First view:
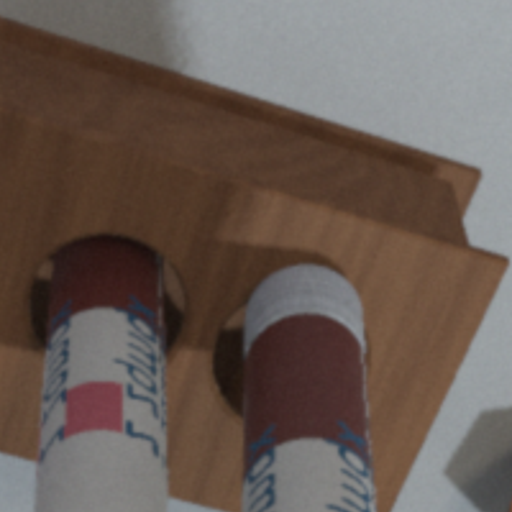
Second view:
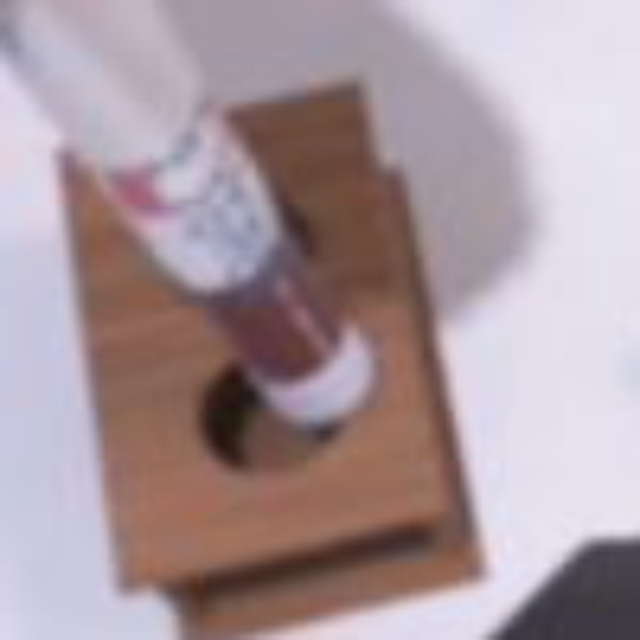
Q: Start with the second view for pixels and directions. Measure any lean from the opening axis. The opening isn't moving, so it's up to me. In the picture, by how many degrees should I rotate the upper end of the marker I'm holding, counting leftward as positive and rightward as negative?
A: -3°
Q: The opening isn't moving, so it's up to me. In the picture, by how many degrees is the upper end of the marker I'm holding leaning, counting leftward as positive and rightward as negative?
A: 3°
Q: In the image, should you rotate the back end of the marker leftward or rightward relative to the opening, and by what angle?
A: Rightward, 3°
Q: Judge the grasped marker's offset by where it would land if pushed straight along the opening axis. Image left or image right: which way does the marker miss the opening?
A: Image right
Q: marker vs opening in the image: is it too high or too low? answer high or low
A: high
